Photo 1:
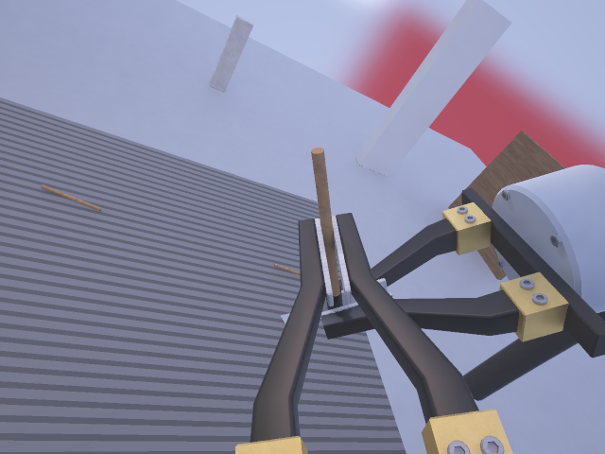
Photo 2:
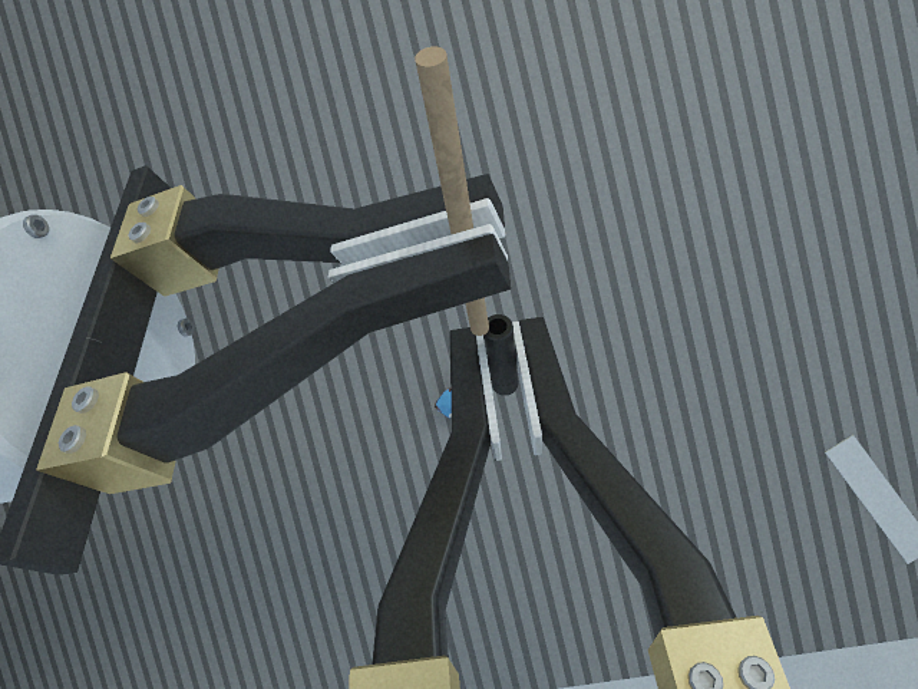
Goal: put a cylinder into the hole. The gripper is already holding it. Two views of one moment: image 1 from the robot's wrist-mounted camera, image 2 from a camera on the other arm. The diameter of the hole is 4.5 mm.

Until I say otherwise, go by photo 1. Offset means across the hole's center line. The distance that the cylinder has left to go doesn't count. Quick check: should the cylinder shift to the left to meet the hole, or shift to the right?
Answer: It should shift to the left.

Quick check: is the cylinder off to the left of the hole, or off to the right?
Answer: It's off to the right.

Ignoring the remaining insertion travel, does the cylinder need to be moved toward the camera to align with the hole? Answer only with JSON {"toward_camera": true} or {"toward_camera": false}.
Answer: {"toward_camera": false}

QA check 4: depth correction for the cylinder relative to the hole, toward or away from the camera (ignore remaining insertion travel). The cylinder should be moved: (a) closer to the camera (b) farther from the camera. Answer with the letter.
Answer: b

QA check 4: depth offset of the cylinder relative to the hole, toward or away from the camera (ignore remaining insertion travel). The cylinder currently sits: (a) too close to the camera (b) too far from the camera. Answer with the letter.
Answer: a
